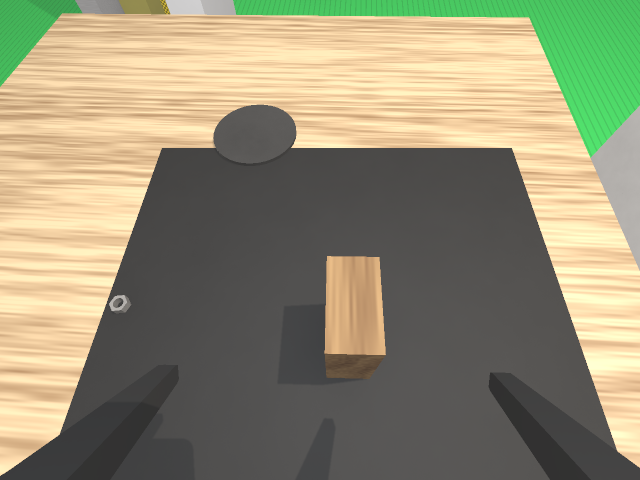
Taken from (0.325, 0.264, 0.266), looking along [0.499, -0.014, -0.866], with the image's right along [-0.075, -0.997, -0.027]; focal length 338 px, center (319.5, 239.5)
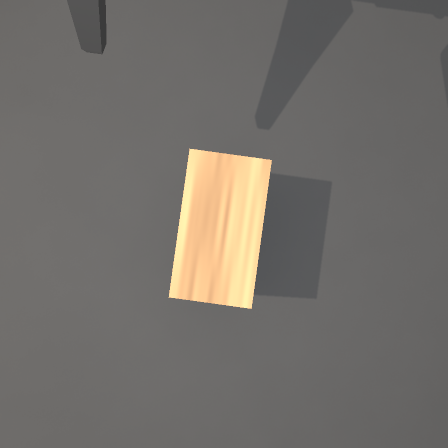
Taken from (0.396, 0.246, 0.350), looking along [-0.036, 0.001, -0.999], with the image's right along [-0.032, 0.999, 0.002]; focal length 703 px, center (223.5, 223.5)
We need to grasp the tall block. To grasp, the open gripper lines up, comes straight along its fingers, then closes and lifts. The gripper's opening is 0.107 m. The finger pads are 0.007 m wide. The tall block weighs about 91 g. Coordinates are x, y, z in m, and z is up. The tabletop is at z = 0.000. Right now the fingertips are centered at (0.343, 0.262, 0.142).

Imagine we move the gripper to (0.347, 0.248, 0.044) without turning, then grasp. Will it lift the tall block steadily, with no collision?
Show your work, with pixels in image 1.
Open fingertips: (264, 389) and (442, 393)
Their height above the table: 0.044 m
Way in: clear.
Between the pads: nothing. They close 0.014 m to the side of it.
Answer: No.

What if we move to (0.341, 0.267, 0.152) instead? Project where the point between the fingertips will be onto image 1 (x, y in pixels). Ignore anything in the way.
(315, 378)

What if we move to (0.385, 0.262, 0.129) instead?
(322, 277)
